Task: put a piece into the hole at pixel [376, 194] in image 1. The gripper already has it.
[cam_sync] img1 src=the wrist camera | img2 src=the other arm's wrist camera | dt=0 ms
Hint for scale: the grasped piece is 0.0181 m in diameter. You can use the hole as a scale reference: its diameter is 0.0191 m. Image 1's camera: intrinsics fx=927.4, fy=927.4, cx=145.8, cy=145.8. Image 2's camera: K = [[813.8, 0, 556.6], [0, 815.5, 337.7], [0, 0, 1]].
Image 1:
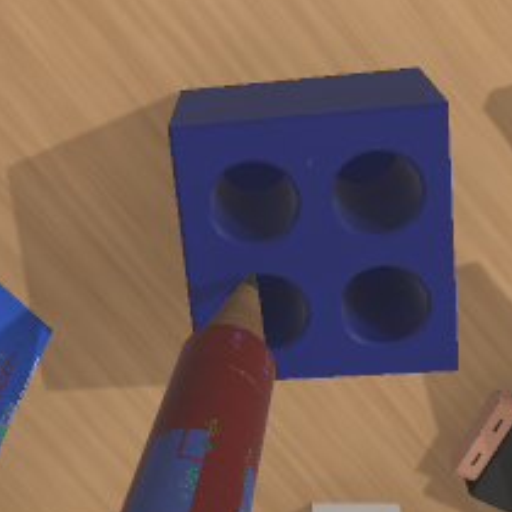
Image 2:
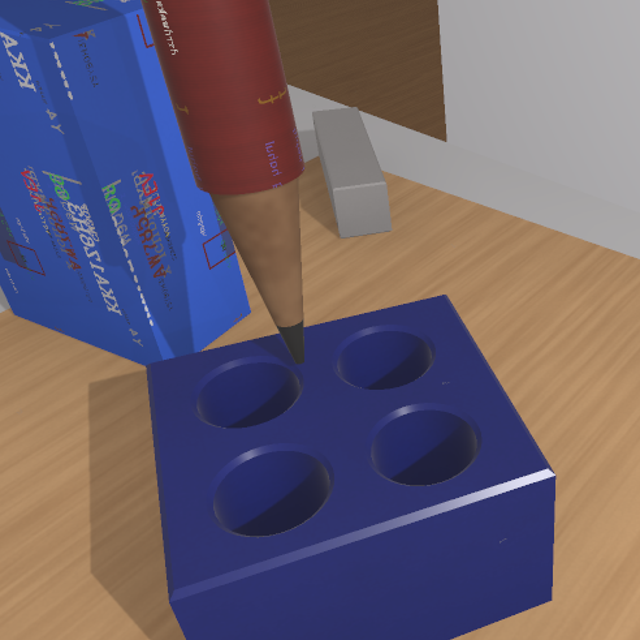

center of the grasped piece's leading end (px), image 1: (251, 276)
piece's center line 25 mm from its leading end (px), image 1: (236, 330)
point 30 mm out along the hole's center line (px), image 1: (396, 246)
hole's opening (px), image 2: (423, 442)
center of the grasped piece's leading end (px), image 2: (299, 361)
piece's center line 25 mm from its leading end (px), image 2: (270, 247)
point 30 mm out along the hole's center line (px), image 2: (408, 307)
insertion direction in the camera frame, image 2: [-0.02, 0.79, 0.62]
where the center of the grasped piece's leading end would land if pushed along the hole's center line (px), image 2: (301, 370)
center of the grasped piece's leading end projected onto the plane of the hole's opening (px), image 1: (251, 272)

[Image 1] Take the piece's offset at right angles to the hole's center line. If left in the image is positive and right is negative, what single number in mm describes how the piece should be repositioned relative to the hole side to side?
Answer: -29.7 mm

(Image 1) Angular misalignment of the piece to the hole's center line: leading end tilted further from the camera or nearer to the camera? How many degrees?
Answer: 1° nearer

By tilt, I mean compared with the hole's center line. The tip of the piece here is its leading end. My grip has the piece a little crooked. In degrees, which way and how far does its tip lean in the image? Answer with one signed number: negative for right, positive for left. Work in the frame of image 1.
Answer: -7°

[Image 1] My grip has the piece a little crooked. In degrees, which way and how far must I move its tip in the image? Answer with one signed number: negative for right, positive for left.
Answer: 7°

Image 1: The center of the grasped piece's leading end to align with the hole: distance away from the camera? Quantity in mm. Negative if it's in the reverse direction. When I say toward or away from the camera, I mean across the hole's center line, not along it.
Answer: -14.4

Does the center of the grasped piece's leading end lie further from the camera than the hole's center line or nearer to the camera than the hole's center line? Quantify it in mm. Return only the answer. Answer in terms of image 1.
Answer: 14.4 mm further
